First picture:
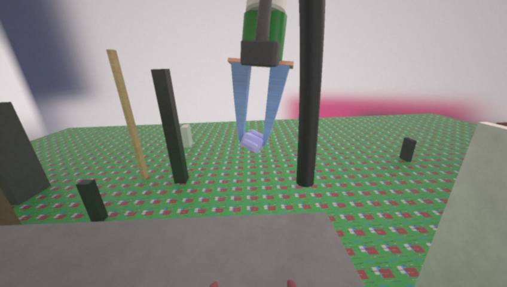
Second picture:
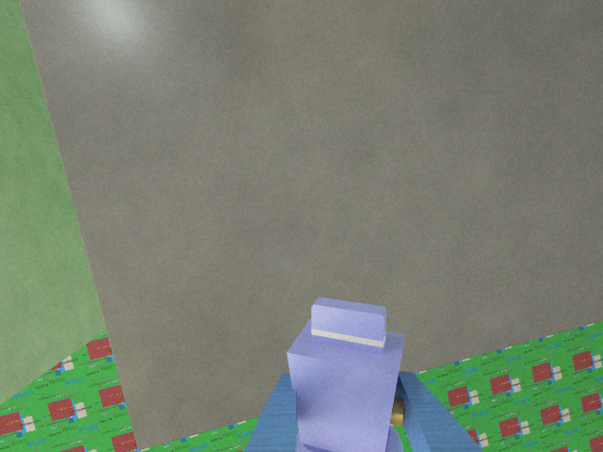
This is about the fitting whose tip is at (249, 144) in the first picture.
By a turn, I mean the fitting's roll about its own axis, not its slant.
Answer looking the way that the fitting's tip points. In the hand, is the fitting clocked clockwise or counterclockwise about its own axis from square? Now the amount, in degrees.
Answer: Counterclockwise, 20°
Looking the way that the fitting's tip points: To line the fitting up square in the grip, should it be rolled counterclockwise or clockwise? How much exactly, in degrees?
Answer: Clockwise, 20°
